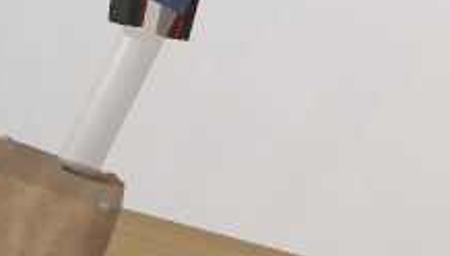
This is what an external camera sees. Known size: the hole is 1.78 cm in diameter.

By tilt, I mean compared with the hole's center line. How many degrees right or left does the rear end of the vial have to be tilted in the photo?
7° left.
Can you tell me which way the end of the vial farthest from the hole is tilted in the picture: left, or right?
Right
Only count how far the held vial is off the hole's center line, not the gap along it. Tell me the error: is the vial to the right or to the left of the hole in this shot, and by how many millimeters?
To the left, 4 millimeters
